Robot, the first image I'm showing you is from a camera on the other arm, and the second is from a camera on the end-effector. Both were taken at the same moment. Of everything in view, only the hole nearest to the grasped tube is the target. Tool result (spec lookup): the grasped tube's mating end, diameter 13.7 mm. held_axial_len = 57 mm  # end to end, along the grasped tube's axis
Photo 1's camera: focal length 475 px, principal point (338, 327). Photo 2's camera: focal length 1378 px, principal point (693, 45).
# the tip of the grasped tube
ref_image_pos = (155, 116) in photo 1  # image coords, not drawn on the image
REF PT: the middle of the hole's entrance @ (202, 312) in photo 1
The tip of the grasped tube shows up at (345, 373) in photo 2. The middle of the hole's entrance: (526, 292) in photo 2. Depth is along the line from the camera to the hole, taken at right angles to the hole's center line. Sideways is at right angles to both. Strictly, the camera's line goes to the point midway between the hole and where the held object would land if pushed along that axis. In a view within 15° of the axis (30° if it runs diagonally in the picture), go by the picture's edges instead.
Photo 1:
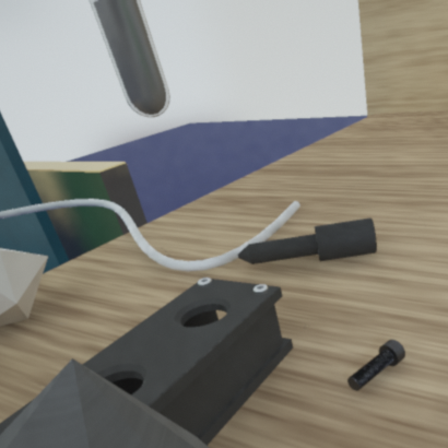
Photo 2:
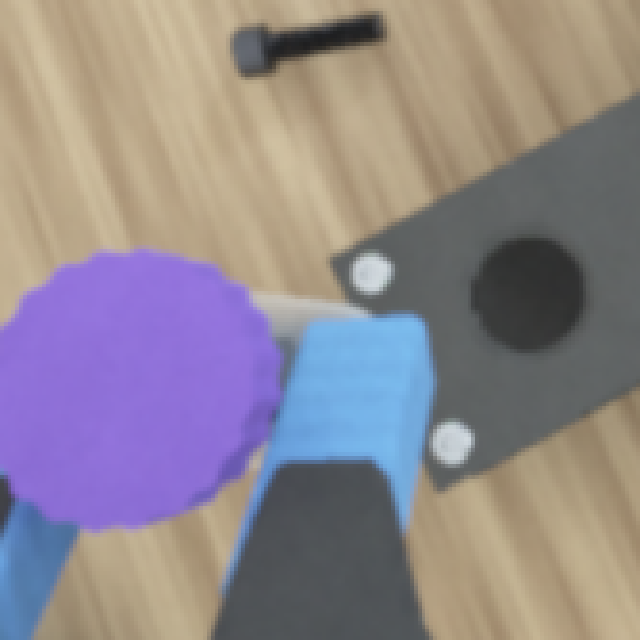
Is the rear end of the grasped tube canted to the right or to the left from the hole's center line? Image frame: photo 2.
Right

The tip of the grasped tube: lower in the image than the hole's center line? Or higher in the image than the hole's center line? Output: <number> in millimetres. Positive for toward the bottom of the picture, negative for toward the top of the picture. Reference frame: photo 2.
+10.8

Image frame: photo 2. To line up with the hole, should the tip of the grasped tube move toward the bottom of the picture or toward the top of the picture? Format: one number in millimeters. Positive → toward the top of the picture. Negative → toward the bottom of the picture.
+10.8

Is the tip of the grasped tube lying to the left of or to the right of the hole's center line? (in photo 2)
Left
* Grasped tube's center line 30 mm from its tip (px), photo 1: (116, 4)
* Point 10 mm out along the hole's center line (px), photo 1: (195, 288)
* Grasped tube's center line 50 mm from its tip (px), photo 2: (158, 385)
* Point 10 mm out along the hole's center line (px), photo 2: (514, 289)
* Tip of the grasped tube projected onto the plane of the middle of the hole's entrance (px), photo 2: (475, 366)
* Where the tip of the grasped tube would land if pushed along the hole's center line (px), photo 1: (209, 295)

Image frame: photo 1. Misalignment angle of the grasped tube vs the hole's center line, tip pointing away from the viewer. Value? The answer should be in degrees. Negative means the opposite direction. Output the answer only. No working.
+0.8
